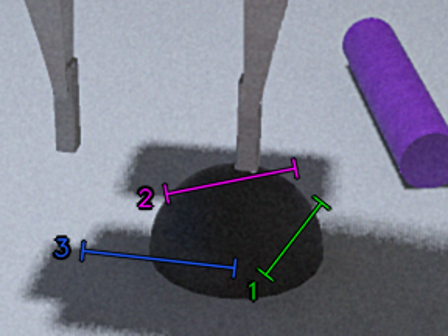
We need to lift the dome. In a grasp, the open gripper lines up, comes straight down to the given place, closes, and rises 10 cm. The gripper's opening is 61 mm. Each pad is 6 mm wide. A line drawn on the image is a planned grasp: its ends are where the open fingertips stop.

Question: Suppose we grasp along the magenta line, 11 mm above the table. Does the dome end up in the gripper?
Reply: No.
